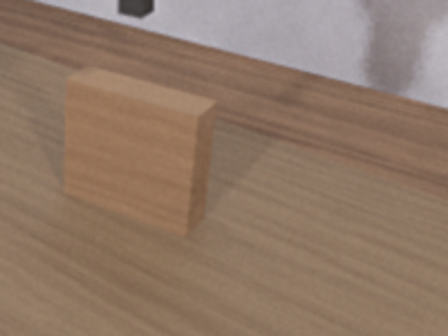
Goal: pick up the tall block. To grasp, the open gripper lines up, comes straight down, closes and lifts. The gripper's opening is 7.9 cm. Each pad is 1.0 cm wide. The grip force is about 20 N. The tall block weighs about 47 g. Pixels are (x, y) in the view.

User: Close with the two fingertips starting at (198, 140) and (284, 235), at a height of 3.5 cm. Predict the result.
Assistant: A finger catches its edge, and pushes it aside.
